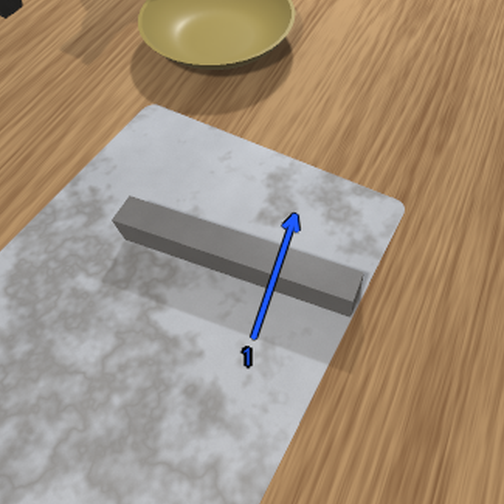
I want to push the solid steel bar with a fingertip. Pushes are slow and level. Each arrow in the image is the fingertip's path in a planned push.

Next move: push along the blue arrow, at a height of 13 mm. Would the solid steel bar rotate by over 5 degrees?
Yes
